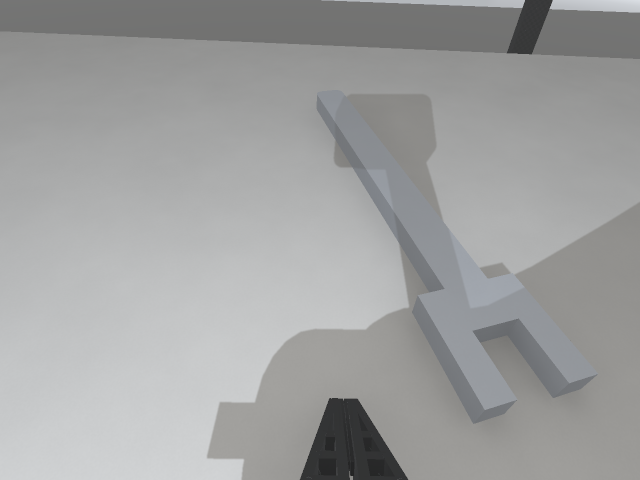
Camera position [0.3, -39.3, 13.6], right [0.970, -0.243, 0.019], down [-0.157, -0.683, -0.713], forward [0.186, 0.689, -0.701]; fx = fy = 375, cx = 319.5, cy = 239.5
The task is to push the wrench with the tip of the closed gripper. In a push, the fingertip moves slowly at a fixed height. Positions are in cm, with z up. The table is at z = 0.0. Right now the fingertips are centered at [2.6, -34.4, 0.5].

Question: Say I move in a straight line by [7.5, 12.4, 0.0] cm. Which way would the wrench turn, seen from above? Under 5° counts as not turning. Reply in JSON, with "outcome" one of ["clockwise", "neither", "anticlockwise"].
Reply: {"outcome": "neither"}
